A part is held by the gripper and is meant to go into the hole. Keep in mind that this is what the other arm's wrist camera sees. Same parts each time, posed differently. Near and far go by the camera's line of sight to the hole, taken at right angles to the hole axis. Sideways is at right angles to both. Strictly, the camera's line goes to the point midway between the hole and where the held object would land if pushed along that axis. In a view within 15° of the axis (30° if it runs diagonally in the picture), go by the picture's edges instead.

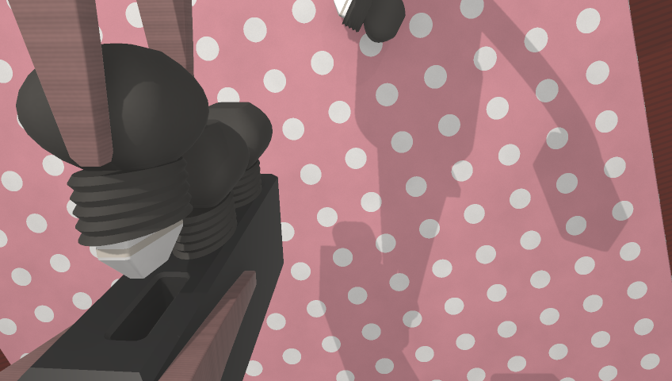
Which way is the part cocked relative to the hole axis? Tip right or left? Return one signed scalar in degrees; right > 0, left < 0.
-2.9

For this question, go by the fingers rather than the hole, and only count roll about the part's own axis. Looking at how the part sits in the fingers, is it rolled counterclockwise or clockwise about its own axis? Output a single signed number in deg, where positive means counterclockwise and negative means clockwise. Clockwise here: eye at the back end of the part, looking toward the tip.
0.2

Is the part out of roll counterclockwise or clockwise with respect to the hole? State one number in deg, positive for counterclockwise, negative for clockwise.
-1.2

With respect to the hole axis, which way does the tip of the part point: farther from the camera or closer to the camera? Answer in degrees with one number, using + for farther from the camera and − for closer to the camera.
-8.7
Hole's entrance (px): [152, 301]
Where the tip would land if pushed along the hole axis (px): [158, 306]
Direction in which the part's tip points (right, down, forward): [0.04, 0.98, 0.21]
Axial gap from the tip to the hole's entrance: 11 mm

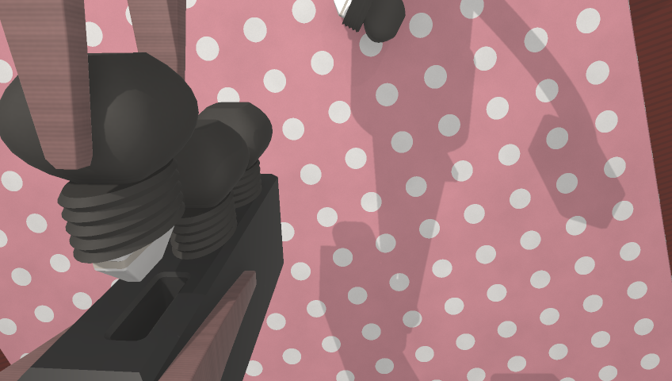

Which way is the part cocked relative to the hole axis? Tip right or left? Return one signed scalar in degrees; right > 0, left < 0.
0.2

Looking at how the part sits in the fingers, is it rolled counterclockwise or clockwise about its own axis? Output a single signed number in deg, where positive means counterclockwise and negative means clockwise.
-0.1

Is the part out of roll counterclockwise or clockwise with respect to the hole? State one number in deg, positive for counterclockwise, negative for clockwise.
0.0

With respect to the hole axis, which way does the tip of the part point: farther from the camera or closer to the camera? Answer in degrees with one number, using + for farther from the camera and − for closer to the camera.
-0.1
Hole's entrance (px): [152, 301]
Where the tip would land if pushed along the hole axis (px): [152, 301]
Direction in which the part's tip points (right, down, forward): [0.01, 0.93, 0.36]
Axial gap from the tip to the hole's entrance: 10 mm

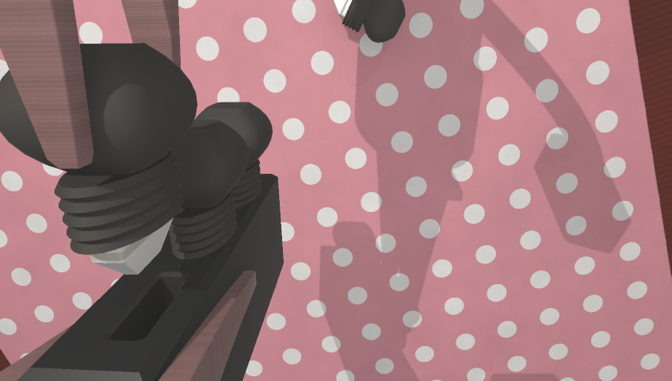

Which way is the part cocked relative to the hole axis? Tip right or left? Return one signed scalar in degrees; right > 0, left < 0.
0.0

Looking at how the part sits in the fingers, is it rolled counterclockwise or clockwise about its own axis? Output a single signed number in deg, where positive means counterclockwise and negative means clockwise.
0.0

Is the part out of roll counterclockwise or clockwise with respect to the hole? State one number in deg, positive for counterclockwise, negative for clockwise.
0.0

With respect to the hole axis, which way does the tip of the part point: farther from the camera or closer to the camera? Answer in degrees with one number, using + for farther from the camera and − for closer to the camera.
0.0
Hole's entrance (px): [152, 301]
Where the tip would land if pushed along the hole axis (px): [152, 301]
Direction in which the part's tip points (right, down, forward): [0.01, 0.93, 0.36]
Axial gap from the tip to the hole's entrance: 11 mm

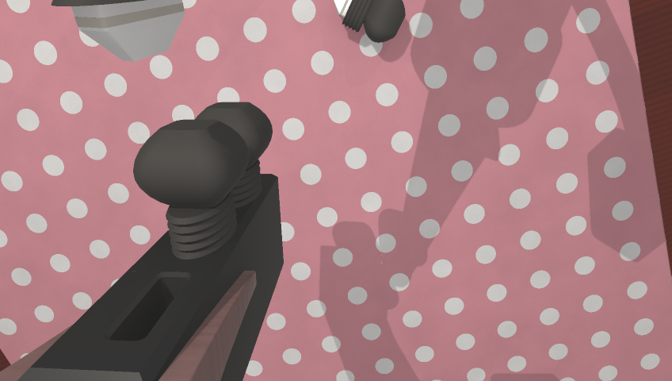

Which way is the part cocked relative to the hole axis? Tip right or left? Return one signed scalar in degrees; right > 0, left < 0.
5.0

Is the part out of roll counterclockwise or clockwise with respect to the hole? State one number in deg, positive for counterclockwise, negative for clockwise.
-14.8

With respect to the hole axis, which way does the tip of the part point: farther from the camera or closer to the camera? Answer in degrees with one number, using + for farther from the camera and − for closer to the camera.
9.3
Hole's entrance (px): [152, 301]
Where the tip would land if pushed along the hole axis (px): [185, 277]
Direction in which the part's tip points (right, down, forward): [0.01, 0.85, 0.53]
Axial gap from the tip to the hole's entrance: 57 mm

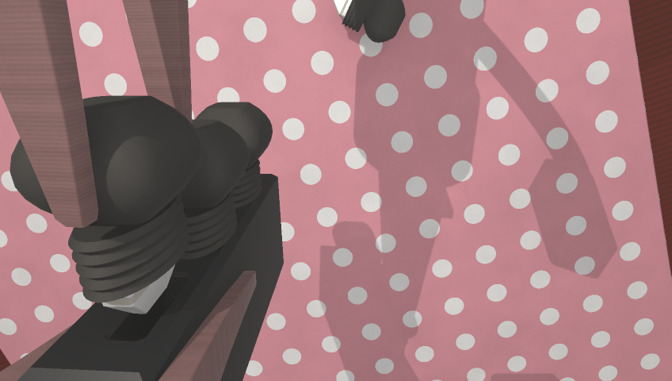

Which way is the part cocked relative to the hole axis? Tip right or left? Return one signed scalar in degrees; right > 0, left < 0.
0.2

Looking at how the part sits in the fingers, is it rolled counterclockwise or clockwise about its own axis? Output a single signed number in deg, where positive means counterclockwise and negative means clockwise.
4.8

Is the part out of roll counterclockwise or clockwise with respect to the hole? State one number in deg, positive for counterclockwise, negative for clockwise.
0.0

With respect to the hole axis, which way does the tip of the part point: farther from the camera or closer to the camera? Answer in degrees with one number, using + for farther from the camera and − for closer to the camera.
0.3
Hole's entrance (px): [152, 301]
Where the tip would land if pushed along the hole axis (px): [151, 301]
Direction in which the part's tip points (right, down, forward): [0.01, 0.93, 0.37]
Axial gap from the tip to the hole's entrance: 1 mm

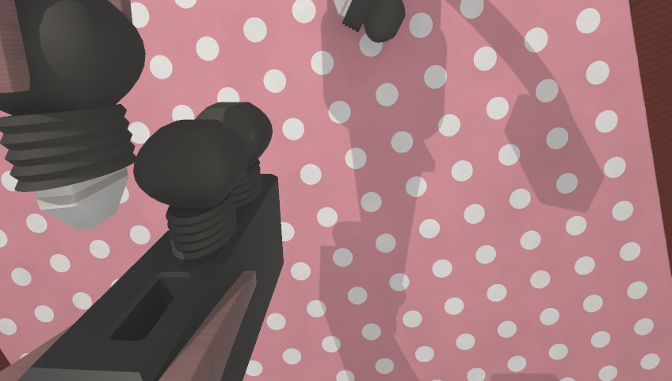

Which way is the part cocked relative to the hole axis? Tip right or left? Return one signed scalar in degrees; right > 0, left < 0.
0.9

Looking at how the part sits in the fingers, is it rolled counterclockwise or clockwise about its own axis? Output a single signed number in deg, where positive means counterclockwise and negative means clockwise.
5.8

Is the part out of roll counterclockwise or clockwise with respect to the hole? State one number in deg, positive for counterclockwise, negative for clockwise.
8.2

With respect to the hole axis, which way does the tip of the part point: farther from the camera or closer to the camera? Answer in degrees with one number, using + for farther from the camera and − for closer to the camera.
-6.5
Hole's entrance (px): [152, 301]
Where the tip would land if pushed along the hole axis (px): [120, 305]
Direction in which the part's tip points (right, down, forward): [0.08, 0.96, 0.28]
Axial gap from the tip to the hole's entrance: 23 mm

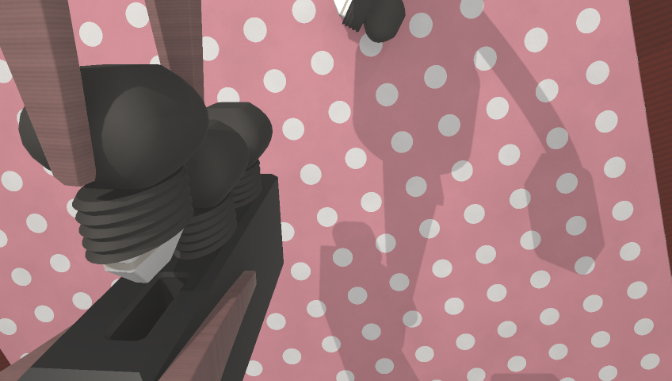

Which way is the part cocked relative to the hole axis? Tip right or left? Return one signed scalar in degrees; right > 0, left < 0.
-0.9

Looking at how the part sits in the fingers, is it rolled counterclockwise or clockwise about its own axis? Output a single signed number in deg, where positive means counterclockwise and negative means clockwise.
8.3

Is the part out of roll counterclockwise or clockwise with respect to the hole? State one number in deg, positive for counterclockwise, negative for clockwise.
-3.0

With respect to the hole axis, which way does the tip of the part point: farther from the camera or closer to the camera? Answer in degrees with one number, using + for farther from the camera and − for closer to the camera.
-0.3
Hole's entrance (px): [152, 301]
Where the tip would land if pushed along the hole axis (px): [158, 294]
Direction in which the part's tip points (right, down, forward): [0.00, 0.94, 0.35]
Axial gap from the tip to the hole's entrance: 7 mm

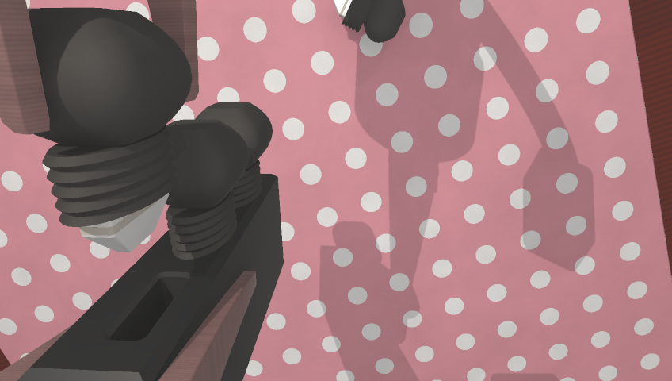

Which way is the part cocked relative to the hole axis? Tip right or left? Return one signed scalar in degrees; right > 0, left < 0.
0.0

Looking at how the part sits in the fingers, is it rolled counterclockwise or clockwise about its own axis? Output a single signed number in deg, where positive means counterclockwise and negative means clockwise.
17.0

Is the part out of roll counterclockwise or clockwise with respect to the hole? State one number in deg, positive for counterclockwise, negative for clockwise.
-0.7

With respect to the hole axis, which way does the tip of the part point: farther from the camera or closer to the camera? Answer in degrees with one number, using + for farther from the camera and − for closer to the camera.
0.0
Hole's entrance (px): [152, 301]
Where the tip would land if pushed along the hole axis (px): [150, 301]
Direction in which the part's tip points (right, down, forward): [0.01, 0.93, 0.36]
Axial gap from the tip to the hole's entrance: 17 mm
